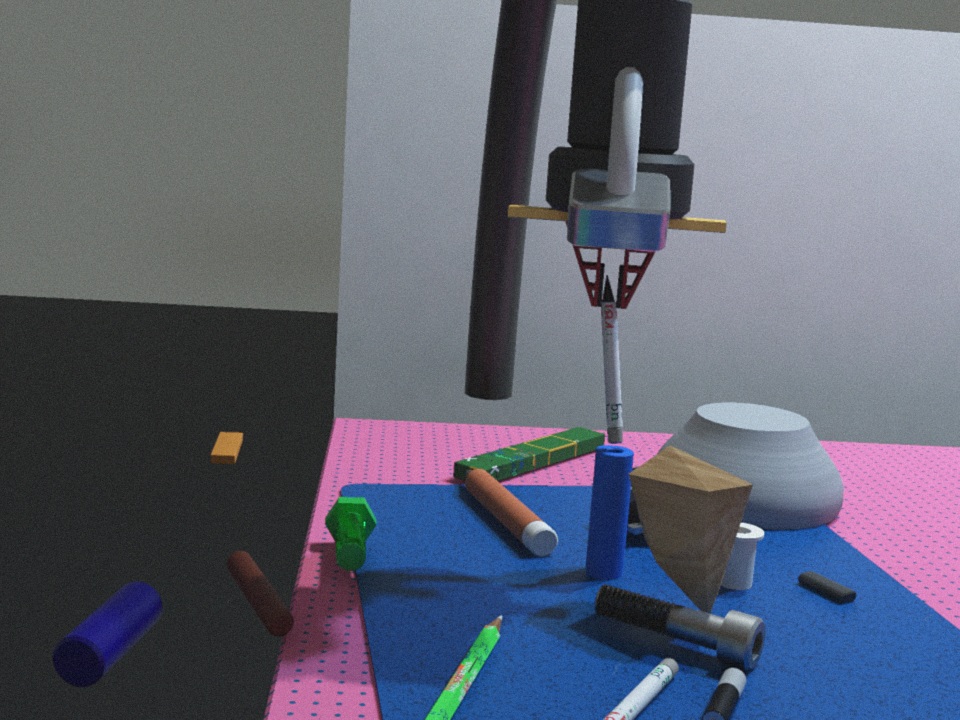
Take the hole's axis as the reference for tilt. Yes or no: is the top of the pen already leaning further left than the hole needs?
yes

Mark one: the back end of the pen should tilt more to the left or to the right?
right

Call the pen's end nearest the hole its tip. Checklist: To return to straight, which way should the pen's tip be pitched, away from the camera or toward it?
The tip should be pitched 9.0° away from the camera.

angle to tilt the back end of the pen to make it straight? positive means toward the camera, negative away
+9.0°

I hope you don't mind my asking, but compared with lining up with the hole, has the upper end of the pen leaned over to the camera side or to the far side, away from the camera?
Far side
